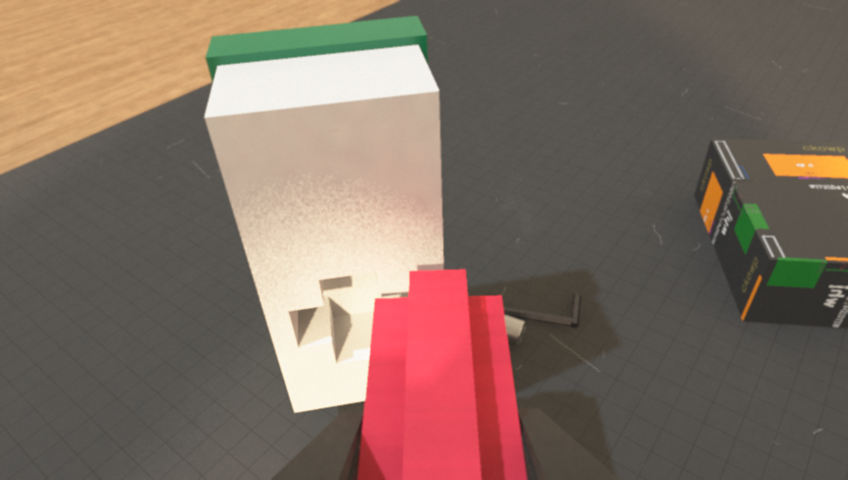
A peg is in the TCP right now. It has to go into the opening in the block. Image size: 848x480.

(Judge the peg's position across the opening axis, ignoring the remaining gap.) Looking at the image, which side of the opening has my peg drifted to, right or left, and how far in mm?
Right, 19.7 mm
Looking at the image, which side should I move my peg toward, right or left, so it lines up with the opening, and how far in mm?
Left, 19.7 mm
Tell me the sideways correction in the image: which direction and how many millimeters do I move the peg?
Left, 19.7 mm
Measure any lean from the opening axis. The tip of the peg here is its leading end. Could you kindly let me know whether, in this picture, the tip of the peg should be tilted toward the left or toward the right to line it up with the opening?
The tip should be tilted toward the left.
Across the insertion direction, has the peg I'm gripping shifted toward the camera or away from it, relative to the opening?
It has shifted toward the camera.
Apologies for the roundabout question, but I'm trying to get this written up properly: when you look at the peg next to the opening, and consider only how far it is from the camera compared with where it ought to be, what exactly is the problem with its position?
It's too close to the camera
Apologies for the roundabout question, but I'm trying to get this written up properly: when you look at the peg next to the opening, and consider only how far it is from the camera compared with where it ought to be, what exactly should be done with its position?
Move it farther from the camera
